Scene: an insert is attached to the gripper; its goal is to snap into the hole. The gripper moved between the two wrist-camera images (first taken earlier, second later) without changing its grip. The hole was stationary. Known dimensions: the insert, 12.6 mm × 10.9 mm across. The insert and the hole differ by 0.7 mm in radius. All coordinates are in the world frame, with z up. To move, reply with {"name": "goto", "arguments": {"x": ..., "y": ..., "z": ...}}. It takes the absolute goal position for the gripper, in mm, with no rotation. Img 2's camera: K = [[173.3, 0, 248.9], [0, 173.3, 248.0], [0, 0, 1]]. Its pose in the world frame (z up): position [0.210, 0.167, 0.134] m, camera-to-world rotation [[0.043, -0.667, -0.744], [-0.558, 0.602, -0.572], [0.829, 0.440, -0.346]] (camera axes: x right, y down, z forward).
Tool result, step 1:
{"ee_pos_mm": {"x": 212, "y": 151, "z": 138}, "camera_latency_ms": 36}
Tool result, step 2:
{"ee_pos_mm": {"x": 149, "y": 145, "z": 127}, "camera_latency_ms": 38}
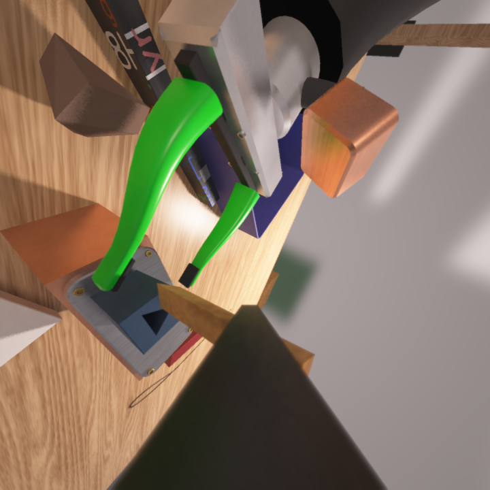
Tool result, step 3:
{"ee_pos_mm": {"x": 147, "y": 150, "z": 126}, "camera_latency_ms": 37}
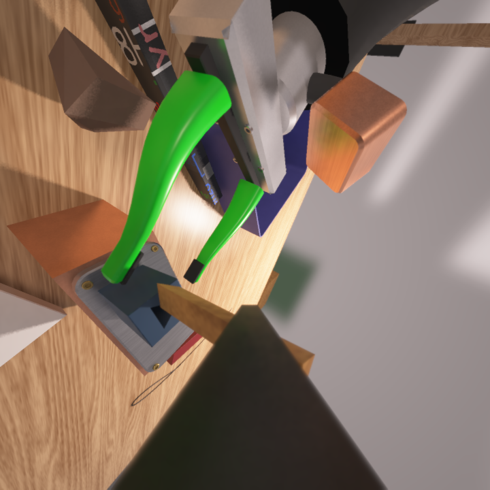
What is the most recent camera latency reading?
37 ms
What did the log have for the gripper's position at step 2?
{"x": 149, "y": 145, "z": 127}
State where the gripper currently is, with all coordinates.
{"x": 147, "y": 150, "z": 126}
